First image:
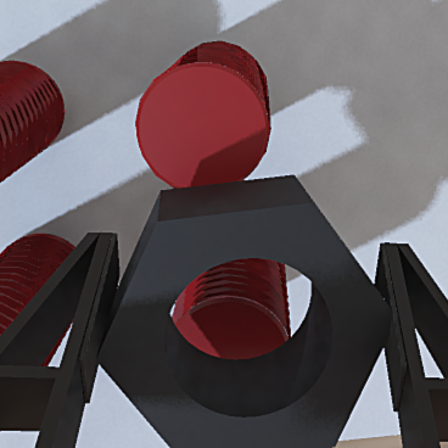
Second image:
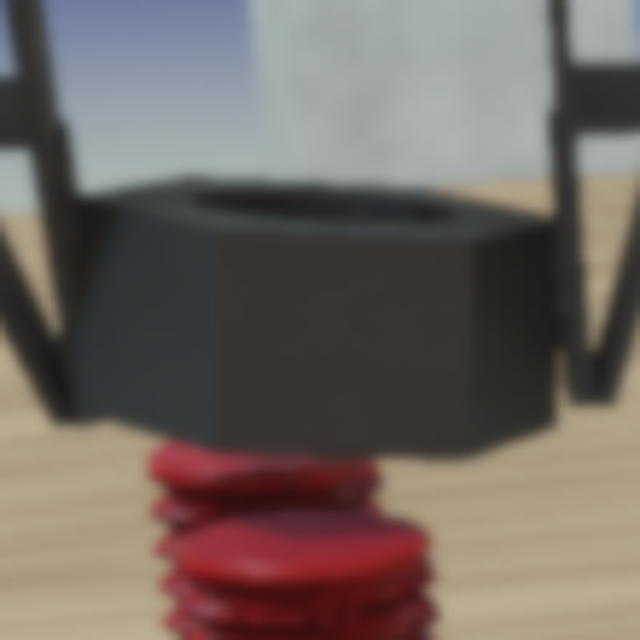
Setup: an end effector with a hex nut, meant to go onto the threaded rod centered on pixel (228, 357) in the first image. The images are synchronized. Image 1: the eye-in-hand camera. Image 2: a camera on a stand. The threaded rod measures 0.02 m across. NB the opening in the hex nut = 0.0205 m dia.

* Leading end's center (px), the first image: (239, 291)
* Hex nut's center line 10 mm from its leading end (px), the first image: (245, 317)
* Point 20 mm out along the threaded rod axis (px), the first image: (222, 426)
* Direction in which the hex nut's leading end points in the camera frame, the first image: [-0.13, -0.18, 0.98]
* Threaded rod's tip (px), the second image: (304, 536)
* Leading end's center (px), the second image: (323, 422)
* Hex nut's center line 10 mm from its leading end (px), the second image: (324, 296)
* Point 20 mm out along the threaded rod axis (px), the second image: (279, 275)
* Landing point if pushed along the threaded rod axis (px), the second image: (330, 499)
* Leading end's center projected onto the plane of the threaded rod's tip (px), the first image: (240, 276)
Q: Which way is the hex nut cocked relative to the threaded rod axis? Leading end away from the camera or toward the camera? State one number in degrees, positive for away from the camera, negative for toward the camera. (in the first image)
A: 2
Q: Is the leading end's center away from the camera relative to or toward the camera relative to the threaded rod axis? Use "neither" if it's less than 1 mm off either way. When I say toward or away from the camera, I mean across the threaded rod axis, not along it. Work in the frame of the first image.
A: Toward
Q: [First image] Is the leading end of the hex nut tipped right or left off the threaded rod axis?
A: Left
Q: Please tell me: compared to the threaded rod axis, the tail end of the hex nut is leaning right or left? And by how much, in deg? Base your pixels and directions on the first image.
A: 5 deg right
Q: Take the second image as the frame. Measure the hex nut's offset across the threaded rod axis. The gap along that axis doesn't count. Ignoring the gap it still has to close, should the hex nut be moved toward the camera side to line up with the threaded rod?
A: Yes
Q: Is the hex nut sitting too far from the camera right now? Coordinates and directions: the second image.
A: Yes
